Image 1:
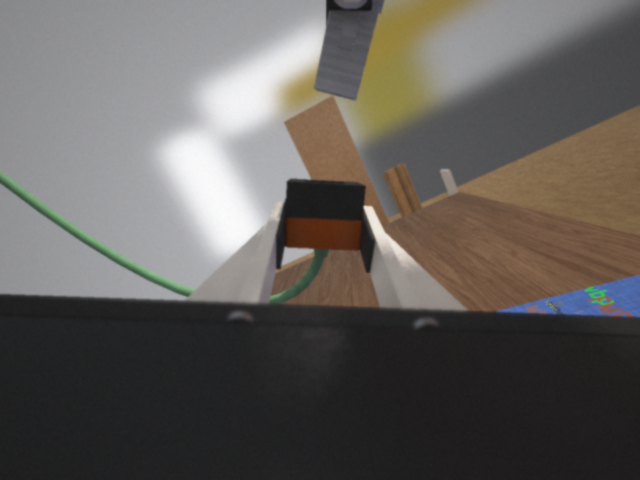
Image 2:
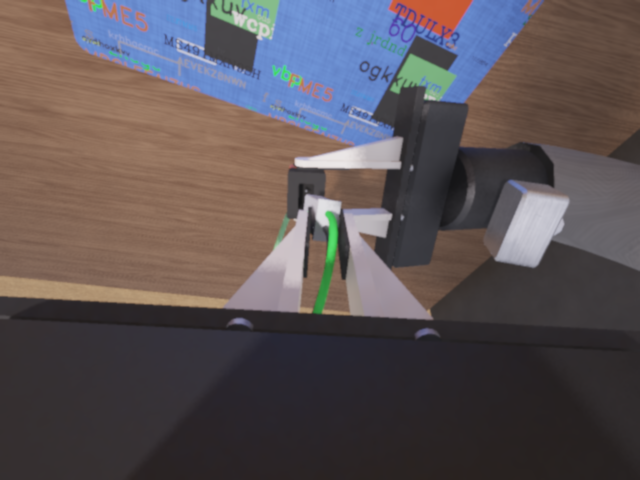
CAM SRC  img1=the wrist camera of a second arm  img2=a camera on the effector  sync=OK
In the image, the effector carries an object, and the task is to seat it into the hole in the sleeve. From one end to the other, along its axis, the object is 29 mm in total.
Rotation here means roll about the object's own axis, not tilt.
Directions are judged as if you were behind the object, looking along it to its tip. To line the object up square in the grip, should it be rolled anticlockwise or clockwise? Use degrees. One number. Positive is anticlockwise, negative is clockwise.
+5

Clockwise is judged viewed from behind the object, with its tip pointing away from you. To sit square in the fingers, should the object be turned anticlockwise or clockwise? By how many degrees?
5° anticlockwise

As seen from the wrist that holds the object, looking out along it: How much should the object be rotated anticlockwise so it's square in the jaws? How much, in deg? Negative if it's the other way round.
+5
